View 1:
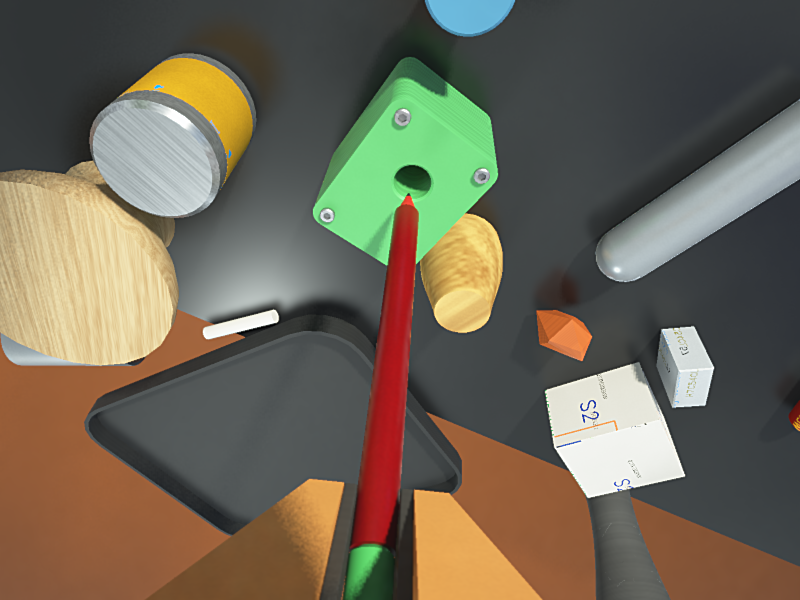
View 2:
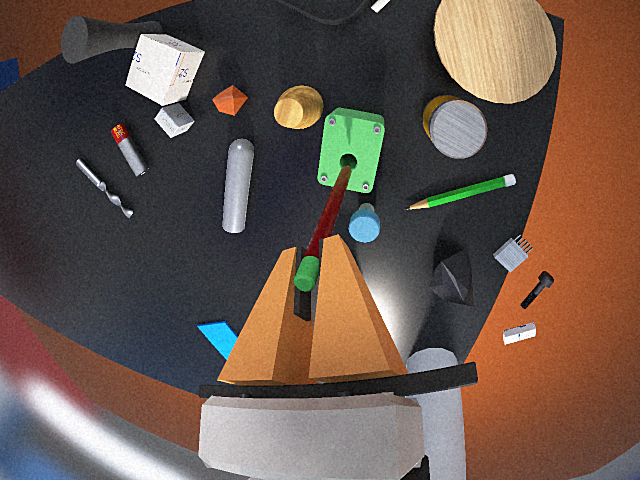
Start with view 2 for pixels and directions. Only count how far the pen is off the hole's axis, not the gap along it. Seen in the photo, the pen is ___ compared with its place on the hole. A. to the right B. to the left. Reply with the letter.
A

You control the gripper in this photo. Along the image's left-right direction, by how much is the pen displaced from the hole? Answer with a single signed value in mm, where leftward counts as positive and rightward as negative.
-1.0 mm

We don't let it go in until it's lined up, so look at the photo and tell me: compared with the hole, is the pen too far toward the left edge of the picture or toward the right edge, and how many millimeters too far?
Toward the right edge, 1.0 mm
